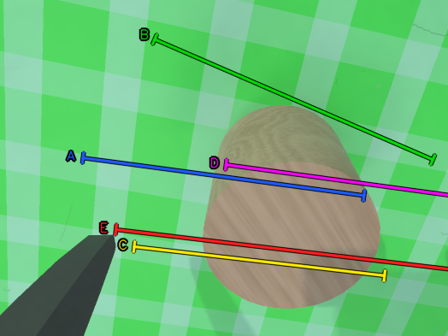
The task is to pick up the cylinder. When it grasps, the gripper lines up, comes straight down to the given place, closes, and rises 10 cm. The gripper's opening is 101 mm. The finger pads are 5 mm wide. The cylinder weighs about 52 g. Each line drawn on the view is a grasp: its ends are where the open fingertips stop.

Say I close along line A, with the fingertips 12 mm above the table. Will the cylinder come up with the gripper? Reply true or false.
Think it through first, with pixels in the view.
Open fingertips: [83, 157] and [363, 195]
Way in: clear.
The fingers overlap it by 34 mm from their tips.
Width at the pads: 49 mm
Once gripped, the pads press on it head-on.
Weight: about 52 g
Center of mass: [285, 196], 2 mm horizontally from the middle of where it's gripped
The pads can hold that.
Answer: true
